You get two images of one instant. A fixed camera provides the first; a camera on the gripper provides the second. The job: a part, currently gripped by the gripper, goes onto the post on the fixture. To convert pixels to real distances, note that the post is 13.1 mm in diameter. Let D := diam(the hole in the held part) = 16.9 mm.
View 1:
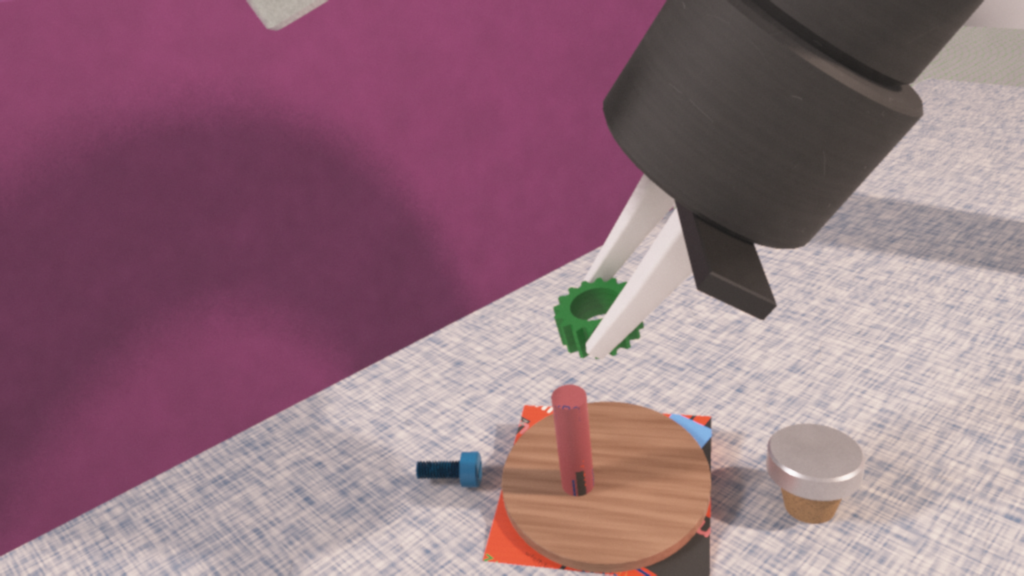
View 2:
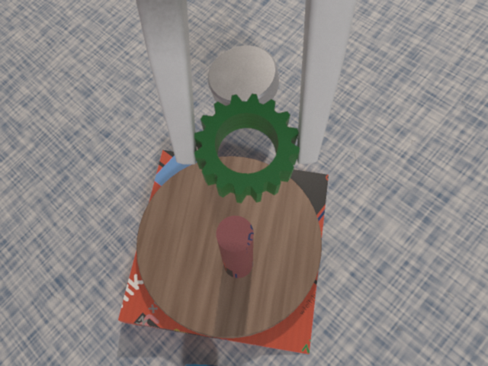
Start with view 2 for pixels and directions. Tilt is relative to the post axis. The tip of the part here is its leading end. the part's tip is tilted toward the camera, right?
no
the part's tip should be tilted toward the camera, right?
yes
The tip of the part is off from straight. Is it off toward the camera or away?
away
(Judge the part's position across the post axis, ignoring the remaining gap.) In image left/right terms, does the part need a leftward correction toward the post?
Yes
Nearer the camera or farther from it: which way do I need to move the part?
Nearer the camera.
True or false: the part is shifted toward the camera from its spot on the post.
False
